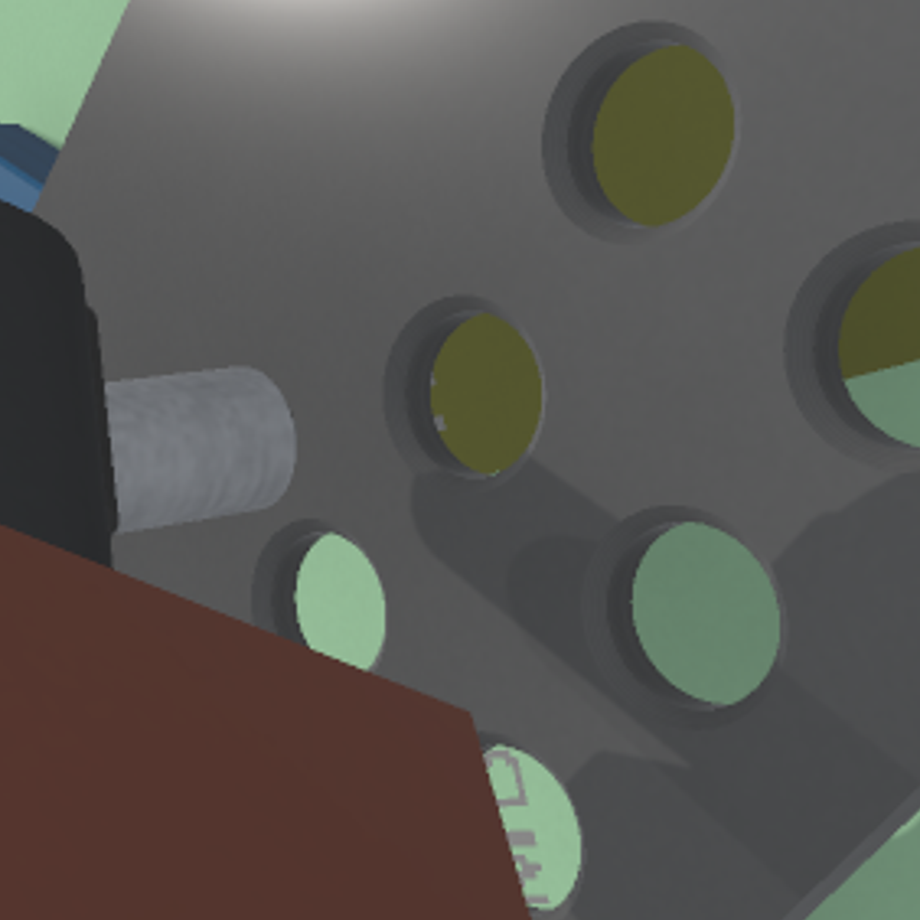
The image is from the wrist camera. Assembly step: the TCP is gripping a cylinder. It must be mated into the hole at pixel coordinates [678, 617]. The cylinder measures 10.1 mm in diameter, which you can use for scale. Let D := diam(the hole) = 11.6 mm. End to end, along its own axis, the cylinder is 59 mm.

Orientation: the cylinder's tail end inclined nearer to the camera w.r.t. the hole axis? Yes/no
no
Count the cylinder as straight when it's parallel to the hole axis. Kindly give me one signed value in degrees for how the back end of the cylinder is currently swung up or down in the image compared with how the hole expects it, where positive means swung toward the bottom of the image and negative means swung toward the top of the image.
+4°
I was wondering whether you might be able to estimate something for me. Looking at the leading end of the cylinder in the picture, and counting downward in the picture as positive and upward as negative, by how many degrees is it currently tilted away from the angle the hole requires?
-4°
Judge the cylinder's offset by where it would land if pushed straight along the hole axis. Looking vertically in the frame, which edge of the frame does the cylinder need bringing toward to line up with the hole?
The bottom edge
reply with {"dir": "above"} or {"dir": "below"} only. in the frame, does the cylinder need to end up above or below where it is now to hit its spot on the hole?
{"dir": "below"}
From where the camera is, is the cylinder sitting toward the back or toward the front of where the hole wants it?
back
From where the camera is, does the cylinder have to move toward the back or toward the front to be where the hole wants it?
front
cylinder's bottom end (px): (260, 436)
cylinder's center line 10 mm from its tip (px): (144, 453)
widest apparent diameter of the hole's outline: 193 px
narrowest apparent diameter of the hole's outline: 167 px
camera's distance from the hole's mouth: 11.8 cm
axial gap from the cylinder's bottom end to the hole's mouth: 10 mm
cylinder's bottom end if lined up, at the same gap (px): (580, 633)
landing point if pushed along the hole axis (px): (356, 431)
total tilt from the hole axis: 7°
